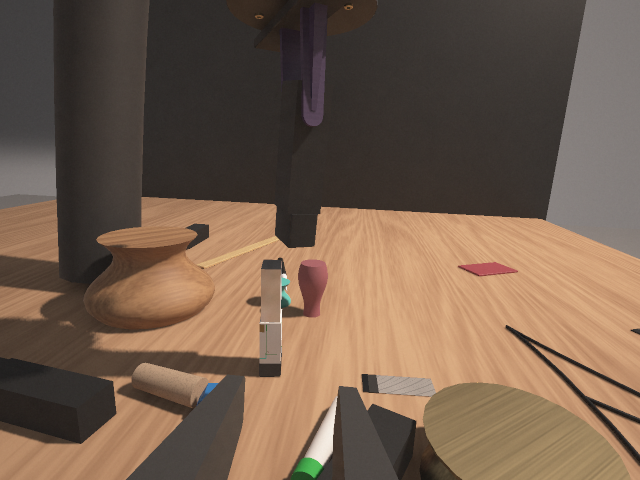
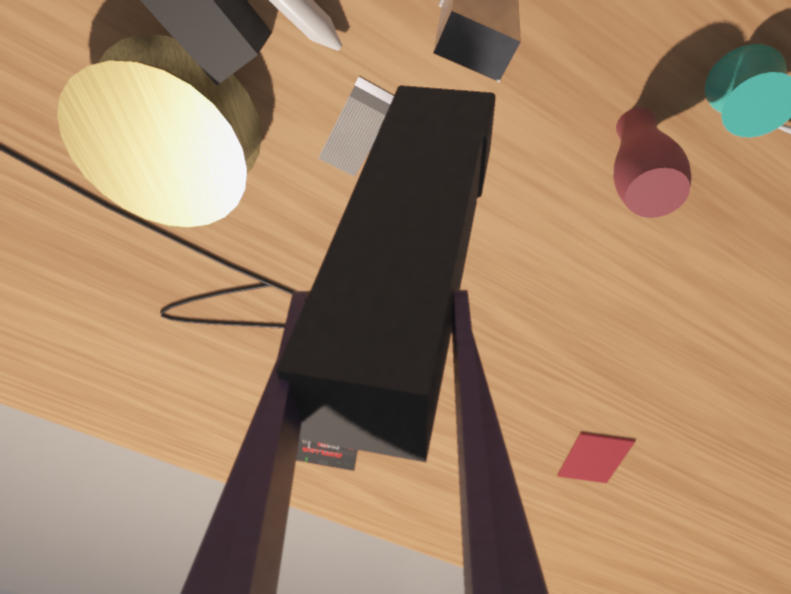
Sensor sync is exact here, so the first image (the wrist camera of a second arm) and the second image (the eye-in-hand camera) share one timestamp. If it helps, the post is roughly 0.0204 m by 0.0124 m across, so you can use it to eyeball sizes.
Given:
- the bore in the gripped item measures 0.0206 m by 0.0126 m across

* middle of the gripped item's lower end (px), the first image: [294, 240]
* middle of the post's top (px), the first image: [271, 264]
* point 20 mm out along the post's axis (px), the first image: [272, 234]
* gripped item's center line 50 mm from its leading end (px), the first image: [300, 161]
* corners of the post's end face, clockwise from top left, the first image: [263, 259], [281, 259], [280, 269], [260, 269]
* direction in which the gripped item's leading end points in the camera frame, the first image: [-0.10, 0.95, 0.31]
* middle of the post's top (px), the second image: [476, 47]
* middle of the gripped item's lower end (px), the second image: [444, 119]
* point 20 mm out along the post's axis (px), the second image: [473, 81]
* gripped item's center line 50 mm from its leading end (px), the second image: [408, 242]
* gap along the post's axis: 16.7 mm
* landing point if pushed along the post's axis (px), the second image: [448, 90]
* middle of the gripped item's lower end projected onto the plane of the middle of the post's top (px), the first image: [293, 265]

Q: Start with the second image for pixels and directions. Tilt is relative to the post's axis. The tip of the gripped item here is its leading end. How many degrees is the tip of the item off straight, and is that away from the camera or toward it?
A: 2°, toward the camera

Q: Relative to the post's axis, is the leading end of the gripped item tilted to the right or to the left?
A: right

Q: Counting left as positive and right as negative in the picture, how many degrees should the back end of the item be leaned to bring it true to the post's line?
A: -5°

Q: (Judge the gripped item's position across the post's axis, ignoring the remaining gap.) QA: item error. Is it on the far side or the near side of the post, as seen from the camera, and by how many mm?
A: Far side, 12.7 mm

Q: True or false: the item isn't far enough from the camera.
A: False

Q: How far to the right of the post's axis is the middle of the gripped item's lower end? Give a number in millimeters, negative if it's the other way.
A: -6.5

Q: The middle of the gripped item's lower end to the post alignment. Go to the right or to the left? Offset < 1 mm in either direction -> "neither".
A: right

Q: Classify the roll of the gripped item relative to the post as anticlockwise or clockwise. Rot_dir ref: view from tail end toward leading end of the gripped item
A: anticlockwise
